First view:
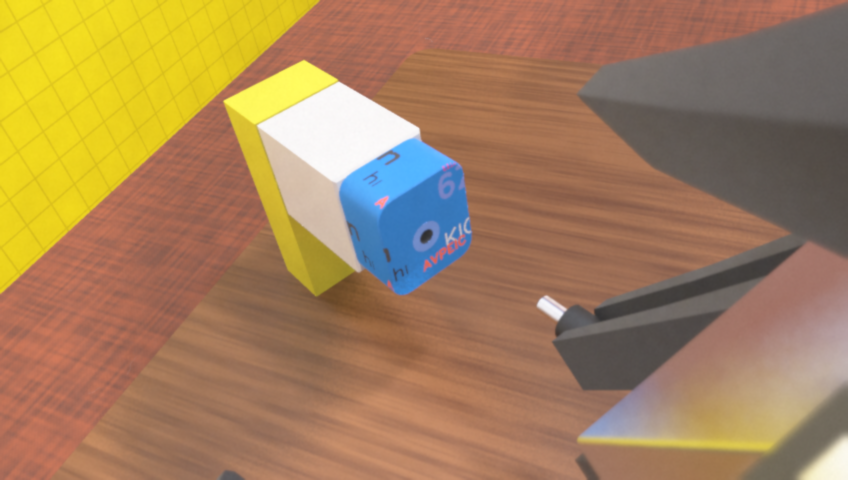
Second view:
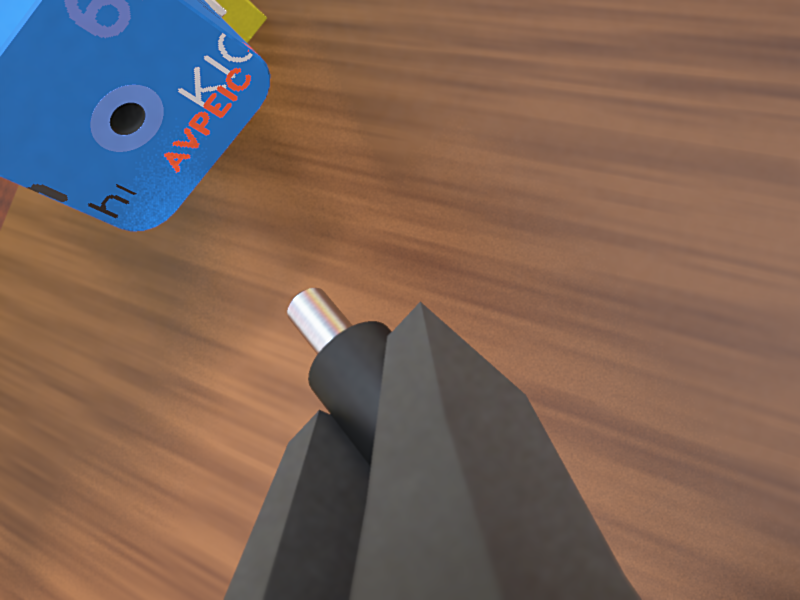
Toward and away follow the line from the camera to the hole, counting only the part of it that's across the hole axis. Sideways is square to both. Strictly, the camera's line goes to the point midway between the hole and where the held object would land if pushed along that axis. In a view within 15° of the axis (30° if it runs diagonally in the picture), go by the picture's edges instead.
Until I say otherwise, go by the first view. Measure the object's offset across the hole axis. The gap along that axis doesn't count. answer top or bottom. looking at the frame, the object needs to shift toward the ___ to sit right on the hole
bottom
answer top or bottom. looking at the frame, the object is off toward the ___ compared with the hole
top
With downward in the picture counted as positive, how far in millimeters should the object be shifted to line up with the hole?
+4 mm
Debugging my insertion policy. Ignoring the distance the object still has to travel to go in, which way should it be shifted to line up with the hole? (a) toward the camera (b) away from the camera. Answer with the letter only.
a
